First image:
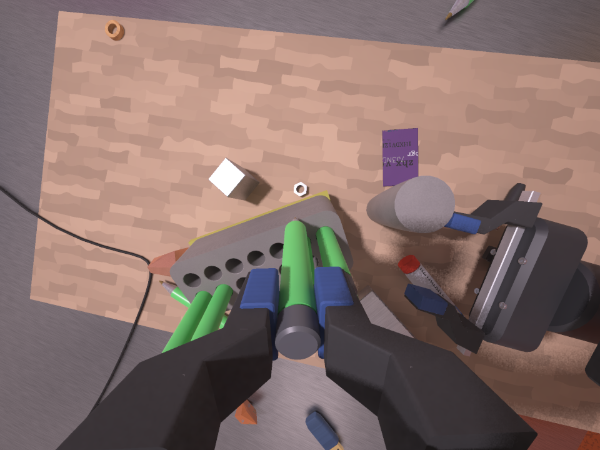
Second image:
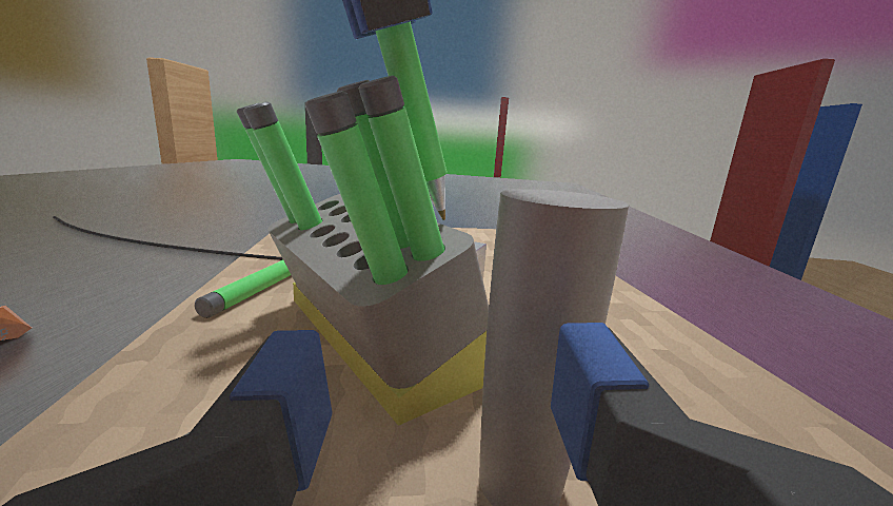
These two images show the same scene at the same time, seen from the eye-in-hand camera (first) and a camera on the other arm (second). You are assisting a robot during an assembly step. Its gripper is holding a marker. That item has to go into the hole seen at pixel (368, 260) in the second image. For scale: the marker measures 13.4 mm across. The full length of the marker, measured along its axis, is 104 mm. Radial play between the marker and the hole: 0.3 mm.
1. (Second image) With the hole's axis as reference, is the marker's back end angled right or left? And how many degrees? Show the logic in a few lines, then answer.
Leading end at (444, 219)
50 mm back along its center line: (415, 110)
If it were straight, that would be at (415, 110)
The difference has a component of 0.0 px right
At about 2.44 px/mm, that's 0.0 / 2.44 = 0.0 mm
Its back end leans asin(0.0 / 50) = 0° that way
Answer: 0°
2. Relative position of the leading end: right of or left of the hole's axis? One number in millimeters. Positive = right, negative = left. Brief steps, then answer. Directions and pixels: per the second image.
Leading end at (444, 219), hole at (368, 260)
Gap along the axis ≈ 1.0 mm
Pushed straight in, it lands at (444, 221)
Its miss has a component of 83.6 px right
Scale that way ≈ 2.23 px/mm
Offset = 83.6 / 2.23 = 37.5 mm
Answer: 37.5
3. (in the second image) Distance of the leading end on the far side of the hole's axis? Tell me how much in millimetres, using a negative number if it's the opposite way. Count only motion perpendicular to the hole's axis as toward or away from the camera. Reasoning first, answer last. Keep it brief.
The second image: leading end at (444, 219), hole at (368, 260)
The first image: leading end at (295, 218), hole at (309, 263)
Let g be the gap along the axis, d the offset away from the second image's camera, and s the offset to the right in the second image
s ≈ 37.6 mm
In the second image it looks 5.2 mm out along the axis: 0.9 g + 0.44 d - 0.05 s = 5.2
In the first image it looks -6.4 mm across the axis (right is positive): -0.98 d + 0.21 s = -6.4
Solving: g = 0.7 mm, d = 14.6 mm
Answer: 14.6
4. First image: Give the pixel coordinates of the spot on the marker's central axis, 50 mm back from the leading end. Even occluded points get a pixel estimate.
(296, 252)
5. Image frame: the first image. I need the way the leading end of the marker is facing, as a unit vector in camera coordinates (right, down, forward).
[-0.03, -0.38, 0.92]
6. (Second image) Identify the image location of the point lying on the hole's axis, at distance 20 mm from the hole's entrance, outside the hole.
(352, 218)
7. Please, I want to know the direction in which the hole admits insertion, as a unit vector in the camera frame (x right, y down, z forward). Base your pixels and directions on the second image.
[0.23, 0.85, 0.48]
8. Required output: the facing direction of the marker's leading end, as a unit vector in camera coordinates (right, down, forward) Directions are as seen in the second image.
[0.23, 0.85, 0.48]
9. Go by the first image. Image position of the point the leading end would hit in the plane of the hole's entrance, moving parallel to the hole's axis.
(295, 217)
